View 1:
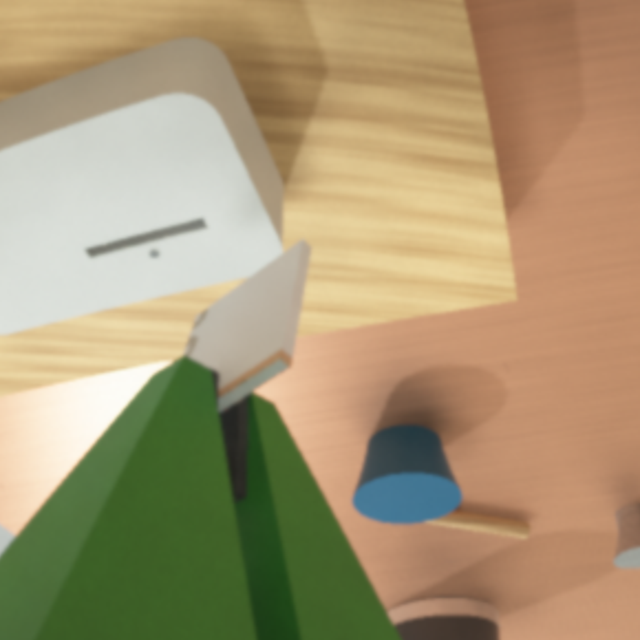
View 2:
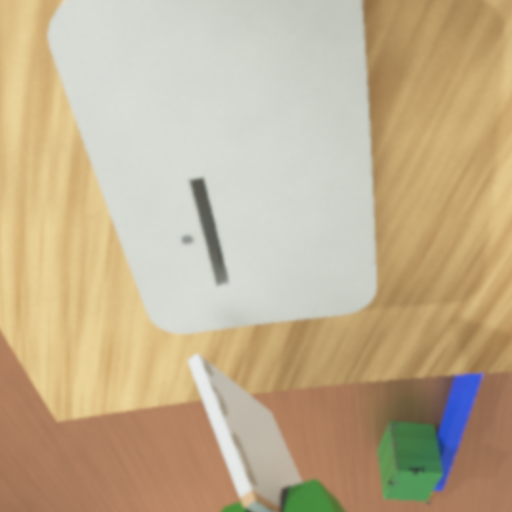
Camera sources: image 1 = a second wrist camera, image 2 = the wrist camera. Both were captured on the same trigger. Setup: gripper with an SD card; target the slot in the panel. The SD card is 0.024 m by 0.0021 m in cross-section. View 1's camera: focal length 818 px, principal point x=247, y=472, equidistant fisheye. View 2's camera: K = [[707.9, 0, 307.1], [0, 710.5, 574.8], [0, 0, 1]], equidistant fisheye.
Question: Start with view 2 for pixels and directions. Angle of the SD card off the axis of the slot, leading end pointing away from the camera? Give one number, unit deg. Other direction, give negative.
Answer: 4
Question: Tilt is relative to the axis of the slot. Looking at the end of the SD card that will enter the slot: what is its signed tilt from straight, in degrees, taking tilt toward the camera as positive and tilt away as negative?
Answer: -4°
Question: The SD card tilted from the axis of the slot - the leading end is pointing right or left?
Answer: left
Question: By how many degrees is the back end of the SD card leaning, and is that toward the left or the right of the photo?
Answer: 17°, toward the right.
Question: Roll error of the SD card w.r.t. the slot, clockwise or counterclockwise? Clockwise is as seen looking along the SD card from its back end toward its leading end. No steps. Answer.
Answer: counterclockwise
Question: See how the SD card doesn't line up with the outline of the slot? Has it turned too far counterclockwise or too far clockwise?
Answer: counterclockwise
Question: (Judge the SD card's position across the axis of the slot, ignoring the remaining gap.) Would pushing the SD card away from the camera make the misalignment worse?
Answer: Yes
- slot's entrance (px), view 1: x=144, y=238
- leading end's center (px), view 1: x=251, y=282
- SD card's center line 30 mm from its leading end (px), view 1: x=220, y=396
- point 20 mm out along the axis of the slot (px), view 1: x=130, y=320
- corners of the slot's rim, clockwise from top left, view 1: x=84, y=249, x=202, y=218, x=208, y=227, x=90, y=258
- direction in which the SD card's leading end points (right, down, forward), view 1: [0.14, -0.69, 0.71]
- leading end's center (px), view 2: x=232, y=386
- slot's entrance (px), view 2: x=211, y=235
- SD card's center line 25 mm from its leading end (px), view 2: x=276, y=493
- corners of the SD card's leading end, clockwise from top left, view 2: x=187, y=359, x=197, y=352, x=270, y=411, x=262, y=417
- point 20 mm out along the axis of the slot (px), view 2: x=206, y=311
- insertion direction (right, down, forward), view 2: [-0.05, -0.90, 0.43]
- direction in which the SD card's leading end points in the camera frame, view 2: [-0.35, -0.83, 0.43]
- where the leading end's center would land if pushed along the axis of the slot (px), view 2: x=233, y=321
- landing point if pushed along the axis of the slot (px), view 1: x=255, y=211
